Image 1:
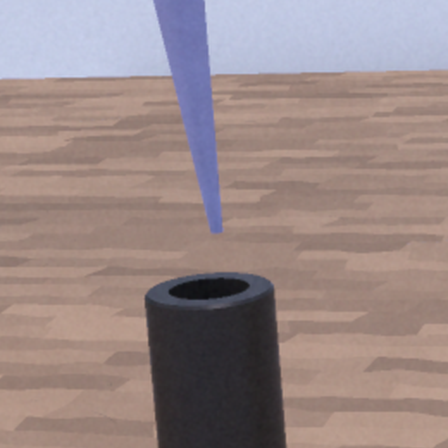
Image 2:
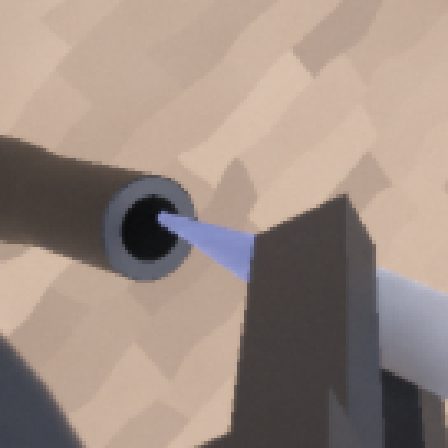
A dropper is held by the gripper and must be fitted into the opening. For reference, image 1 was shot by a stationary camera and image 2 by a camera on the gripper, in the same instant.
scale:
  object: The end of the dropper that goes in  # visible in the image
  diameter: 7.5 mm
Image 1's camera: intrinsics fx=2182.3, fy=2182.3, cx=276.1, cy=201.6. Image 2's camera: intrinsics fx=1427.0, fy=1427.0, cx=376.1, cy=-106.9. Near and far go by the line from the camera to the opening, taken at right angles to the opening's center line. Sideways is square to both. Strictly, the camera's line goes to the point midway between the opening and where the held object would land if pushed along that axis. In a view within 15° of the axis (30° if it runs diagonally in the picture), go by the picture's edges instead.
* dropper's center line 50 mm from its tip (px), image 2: [337, 296]
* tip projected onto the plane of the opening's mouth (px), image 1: [221, 282]
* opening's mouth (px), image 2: [151, 228]
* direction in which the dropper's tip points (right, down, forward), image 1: [0.15, 0.96, 0.24]
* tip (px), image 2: [162, 217]
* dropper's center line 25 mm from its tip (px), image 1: [184, 35]
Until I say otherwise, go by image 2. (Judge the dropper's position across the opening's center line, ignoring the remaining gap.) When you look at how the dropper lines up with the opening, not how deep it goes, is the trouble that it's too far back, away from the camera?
No
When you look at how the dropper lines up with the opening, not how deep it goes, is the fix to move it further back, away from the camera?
Yes
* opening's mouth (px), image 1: [209, 288]
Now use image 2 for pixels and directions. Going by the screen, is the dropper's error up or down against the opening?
The error is up on the screen.
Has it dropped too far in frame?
No
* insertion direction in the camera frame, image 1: [0.07, 0.97, 0.22]
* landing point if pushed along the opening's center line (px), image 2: [143, 212]
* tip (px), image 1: [216, 232]
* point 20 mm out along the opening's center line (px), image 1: [195, 130]
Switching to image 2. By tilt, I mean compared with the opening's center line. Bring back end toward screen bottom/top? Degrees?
Toward screen top, 5°
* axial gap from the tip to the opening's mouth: 6.5 mm
